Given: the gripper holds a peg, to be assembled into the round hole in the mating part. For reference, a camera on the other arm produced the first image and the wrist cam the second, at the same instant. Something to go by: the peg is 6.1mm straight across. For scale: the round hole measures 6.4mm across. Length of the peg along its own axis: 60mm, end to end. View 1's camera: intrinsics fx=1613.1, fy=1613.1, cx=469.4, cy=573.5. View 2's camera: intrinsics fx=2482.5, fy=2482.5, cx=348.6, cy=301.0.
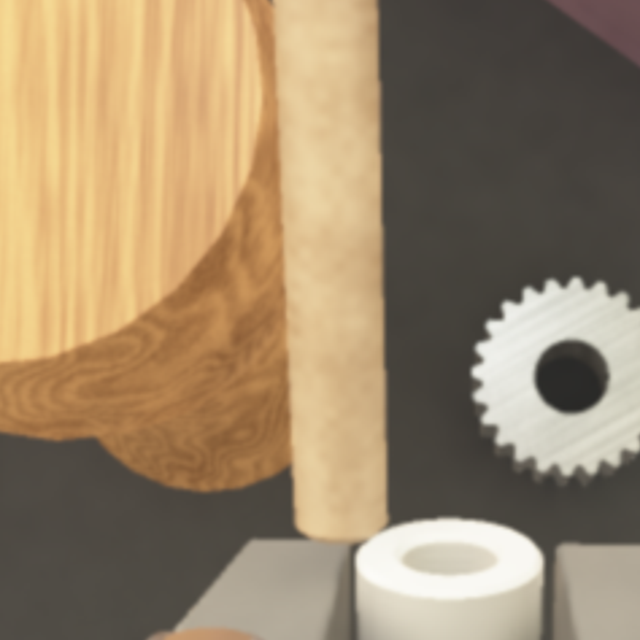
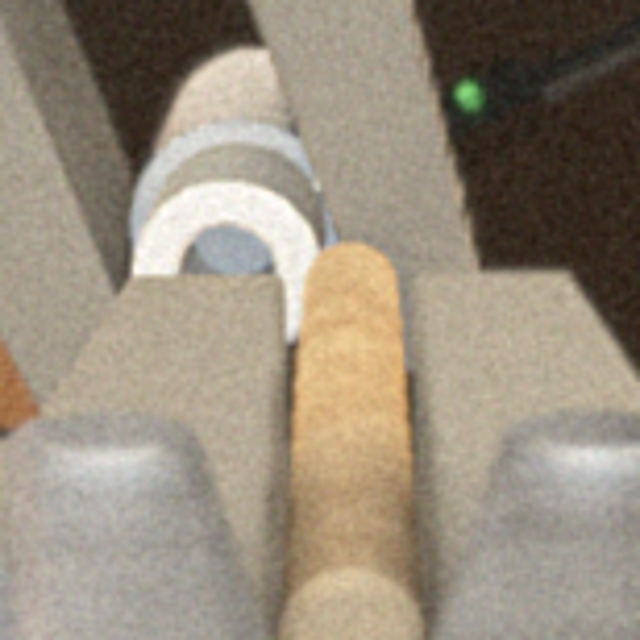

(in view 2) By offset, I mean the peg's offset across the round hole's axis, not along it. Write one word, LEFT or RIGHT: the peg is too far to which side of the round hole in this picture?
RIGHT

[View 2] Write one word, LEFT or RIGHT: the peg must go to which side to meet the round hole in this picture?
LEFT

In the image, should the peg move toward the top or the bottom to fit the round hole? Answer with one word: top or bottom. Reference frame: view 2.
top
